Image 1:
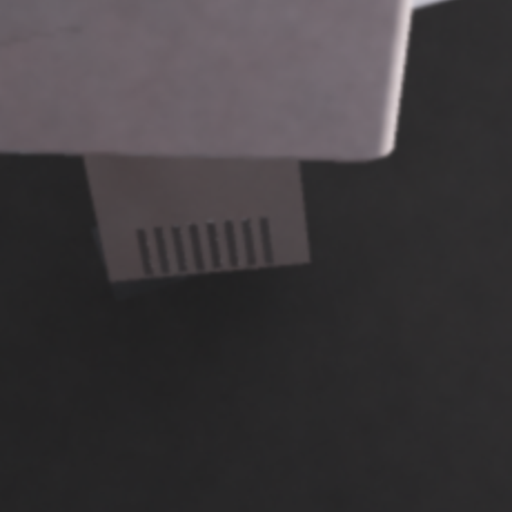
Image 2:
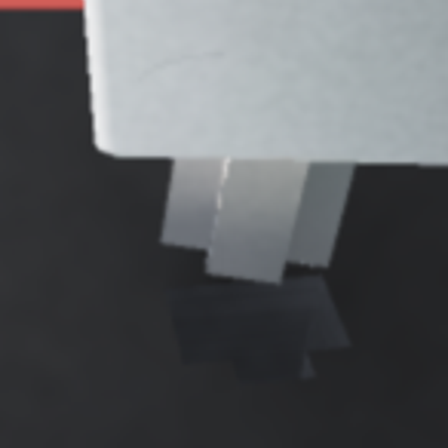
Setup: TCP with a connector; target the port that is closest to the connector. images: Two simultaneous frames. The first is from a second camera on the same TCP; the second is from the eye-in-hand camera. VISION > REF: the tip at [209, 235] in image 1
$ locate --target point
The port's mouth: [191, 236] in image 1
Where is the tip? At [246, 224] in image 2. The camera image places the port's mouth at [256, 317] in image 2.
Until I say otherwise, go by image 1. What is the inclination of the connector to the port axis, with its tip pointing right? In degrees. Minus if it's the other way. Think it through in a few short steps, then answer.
Tip at [209, 235]
10 mm back along its center line: [187, 101]
If it were straight, that would be at [189, 104]
The difference has a component of 1.5 px left
At about 17.81 px/mm, that's 1.5 / 17.81 = 0.1 mm
Its back end leans asin(0.1 / 10) = 1° that way, so its tip points right
Answer: +1

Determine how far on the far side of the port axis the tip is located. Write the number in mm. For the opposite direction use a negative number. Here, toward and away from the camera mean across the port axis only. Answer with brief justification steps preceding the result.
Image 1: tip at [209, 235], port at [191, 236]
Image 2: tip at [246, 224], port at [256, 317]
Let g be the gap along the axis, d the offset away from image 1's camera, and s the offset to the right in image 1
s ≈ 1.1 mm
In image 1 it looks -0.1 mm out along the axis: 0.72 g + 0.69 d - 0.01 s = -0.1
In image 2 it looks 6.0 mm out along the axis: 0.71 g - 0.69 d - 0.15 s = 6.0
Solving: g = 4.2 mm, d = -4.6 mm
Answer: -4.6

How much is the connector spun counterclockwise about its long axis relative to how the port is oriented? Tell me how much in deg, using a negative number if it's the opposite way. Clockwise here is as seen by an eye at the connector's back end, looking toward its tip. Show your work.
Across its tip, its midline runs from [113, 244] to [305, 226]
Matched to the port, that would run from [116, 264] to [299, 207]
So it's rolled about 17° clockwise
Answer: -17

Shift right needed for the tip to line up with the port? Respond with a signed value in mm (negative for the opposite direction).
-1.1
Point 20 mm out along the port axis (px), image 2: [306, 78]
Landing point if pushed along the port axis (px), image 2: [238, 269]
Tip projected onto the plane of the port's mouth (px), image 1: [216, 286]

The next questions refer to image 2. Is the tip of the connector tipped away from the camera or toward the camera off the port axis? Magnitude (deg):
Away, 2°
